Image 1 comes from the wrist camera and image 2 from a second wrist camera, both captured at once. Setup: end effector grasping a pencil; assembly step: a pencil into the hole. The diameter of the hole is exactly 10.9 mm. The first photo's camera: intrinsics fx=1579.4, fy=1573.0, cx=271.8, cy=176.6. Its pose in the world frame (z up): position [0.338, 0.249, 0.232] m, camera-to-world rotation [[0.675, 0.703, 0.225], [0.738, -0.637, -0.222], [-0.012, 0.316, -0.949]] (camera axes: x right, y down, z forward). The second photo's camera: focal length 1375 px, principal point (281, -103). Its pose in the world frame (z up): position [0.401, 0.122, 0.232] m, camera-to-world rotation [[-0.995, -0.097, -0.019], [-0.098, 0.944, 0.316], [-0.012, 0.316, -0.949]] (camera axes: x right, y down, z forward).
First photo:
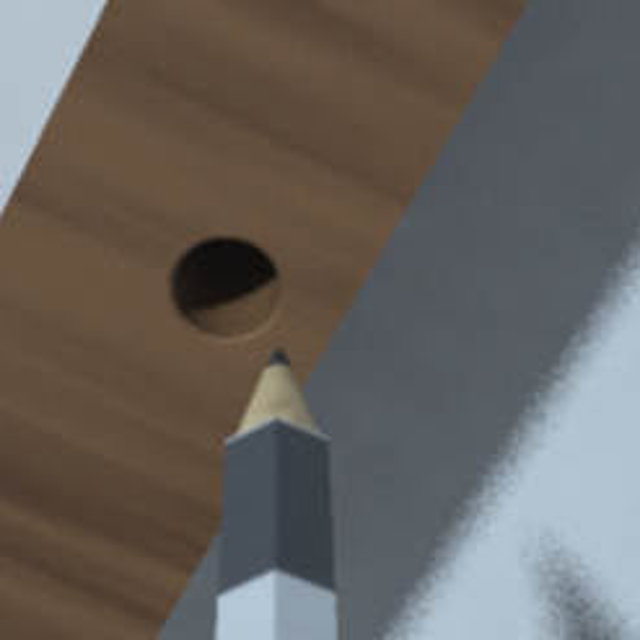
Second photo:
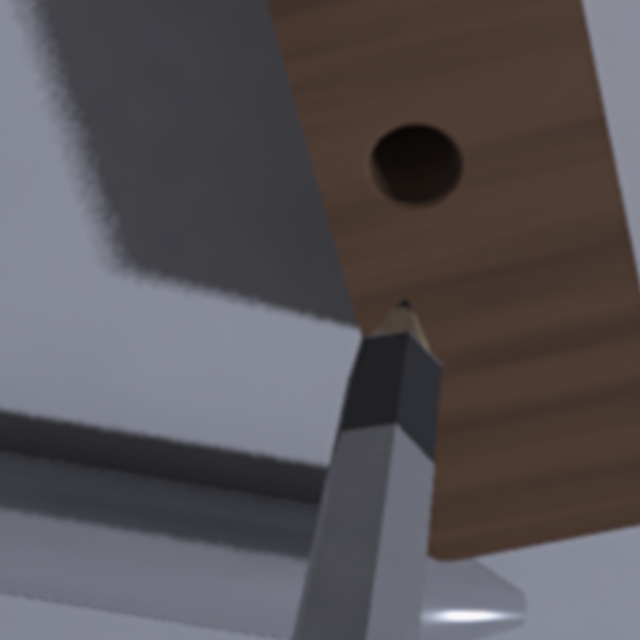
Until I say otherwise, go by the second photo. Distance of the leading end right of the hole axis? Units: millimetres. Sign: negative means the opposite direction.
-3.2
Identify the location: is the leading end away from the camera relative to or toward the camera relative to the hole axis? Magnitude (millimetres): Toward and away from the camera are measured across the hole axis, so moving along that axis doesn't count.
away, 5.0 mm
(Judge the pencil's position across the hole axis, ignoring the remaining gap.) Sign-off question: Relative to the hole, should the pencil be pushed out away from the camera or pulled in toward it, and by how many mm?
In toward the camera, 5.0 mm
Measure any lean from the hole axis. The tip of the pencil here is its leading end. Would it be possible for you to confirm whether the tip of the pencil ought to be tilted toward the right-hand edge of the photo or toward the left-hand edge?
It ought to be tilted toward the left-hand edge.
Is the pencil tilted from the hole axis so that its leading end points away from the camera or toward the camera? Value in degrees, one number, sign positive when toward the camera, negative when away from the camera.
-9.8
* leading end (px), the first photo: (278, 352)
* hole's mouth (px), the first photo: (226, 290)
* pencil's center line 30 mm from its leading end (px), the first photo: (278, 604)
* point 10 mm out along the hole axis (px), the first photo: (222, 331)
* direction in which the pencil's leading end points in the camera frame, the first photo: [0.01, -0.51, 0.86]
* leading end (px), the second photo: (405, 303)
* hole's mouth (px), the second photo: (414, 166)
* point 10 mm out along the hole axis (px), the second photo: (421, 210)
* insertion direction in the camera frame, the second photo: [0.01, -0.32, 0.95]
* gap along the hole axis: 20.0 mm
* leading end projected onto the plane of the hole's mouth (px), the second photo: (393, 205)
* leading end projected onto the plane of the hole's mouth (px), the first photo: (280, 268)
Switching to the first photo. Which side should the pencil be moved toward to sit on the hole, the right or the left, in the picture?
left
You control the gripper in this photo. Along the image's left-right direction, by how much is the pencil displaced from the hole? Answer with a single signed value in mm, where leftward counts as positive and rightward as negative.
-5.2 mm
